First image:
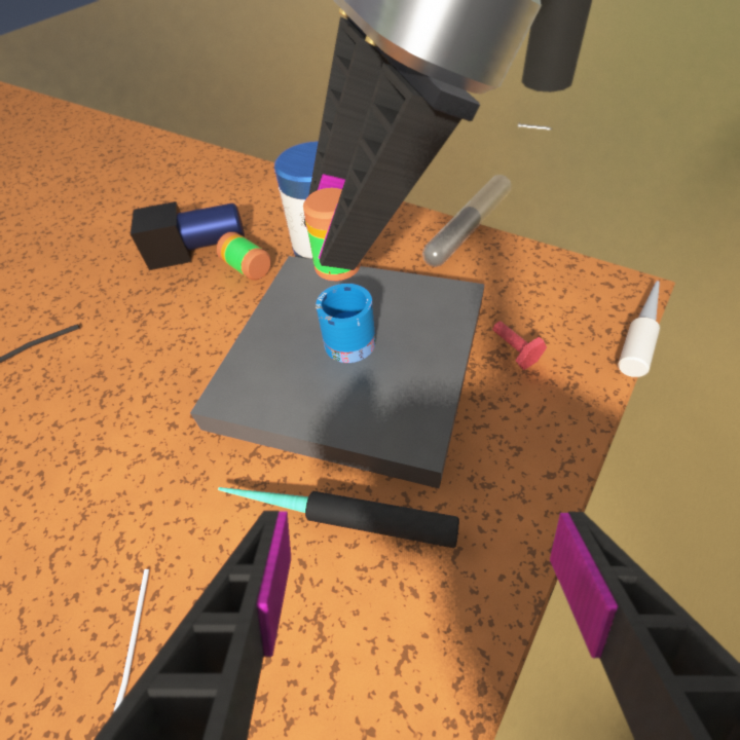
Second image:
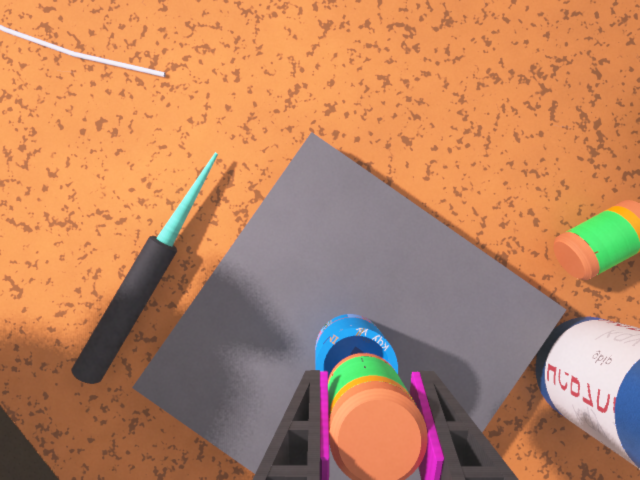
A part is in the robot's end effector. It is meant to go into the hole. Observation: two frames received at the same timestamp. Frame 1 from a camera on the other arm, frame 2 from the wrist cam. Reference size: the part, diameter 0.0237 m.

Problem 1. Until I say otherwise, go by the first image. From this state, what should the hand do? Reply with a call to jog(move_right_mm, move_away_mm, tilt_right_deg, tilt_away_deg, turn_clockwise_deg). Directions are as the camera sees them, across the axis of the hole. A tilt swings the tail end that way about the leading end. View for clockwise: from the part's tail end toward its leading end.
jog(0.4, 0.1, 0, 0, 0)
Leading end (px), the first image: [338, 268]
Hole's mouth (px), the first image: [343, 302]
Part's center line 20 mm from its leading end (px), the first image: [333, 235]
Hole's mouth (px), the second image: [356, 369]
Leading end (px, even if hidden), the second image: [363, 388]
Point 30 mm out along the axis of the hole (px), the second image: [365, 395]
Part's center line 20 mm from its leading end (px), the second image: [370, 411]
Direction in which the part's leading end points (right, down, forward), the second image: [0.00, 0.01, 1.00]
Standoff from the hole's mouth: 24.0 mm
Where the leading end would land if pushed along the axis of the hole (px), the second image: [356, 368]
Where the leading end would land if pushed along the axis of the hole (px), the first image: [343, 302]
